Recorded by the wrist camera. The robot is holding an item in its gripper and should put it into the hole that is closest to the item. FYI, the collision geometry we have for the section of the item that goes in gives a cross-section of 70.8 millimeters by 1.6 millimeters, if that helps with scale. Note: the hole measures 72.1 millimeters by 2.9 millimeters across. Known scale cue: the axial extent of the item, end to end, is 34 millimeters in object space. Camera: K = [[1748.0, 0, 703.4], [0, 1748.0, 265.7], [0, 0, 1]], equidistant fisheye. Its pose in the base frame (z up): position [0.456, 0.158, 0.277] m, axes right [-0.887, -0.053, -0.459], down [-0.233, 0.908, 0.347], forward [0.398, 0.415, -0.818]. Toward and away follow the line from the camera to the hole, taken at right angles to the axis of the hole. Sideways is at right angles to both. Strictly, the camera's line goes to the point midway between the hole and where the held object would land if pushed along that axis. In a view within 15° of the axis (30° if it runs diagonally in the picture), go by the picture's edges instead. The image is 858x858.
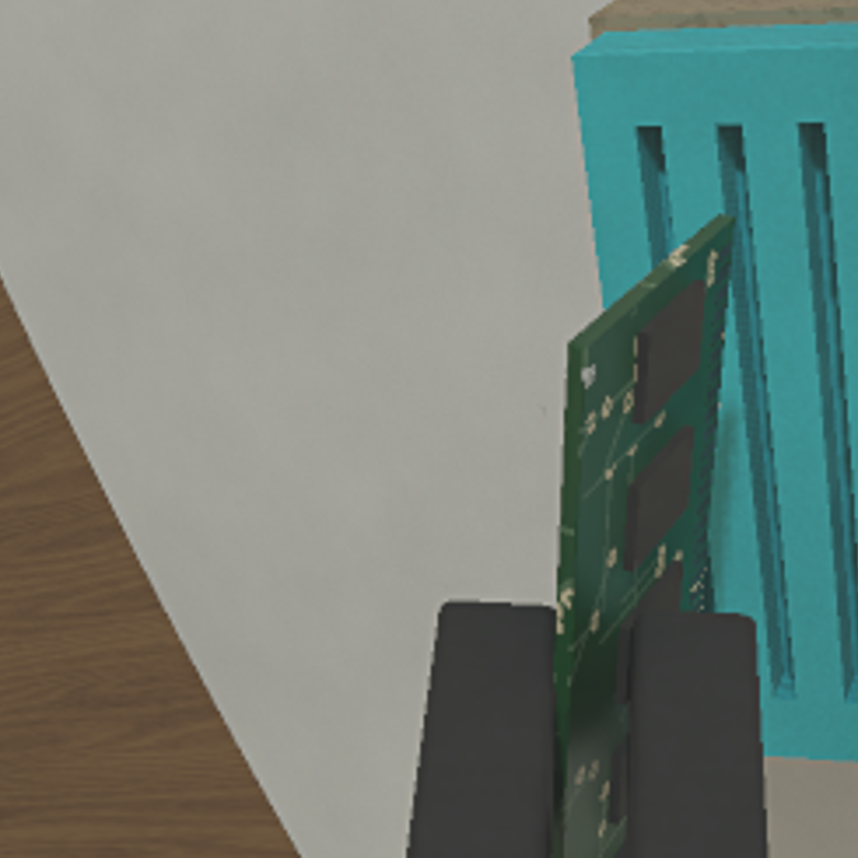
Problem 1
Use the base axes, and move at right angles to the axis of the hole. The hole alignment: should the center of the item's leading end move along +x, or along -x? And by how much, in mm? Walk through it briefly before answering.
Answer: Move right ≈ -0.4 mm, along [-0.92, 0.36, -0.18]
Move farther from the camera ≈ 0.2 mm, along [0.34, 0.93, 0.10]
x: -0.4 × -0.92 + 0.2 × 0.34 = 0.4 mm
So: 0.4 mm +x
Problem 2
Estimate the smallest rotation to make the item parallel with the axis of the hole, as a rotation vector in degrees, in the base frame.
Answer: [-2, -5, 0]
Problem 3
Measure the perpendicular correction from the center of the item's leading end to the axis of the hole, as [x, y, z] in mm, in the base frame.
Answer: [0.4, 0.1, 0.1]
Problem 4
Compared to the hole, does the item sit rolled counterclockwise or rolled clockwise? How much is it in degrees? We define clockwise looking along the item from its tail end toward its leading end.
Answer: 10 degrees clockwise
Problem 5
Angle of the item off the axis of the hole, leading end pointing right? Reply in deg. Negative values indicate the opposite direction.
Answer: 5
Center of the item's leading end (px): x=699, y=551
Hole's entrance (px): x=759, y=434
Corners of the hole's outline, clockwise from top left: x=715, y=126, x=742, y=125, x=796, y=699, x=772, y=697
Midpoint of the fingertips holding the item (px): x=595, y=667
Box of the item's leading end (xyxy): [669, 227, 734, 818]
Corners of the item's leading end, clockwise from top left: x=718, y=227, x=734, y=230, x=683, y=818, x=669, y=814
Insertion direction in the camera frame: [0.27, -0.35, 0.90]
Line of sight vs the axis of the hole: 30 degrees
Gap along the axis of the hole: 26.4 mm
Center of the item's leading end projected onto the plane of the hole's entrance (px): x=763, y=434
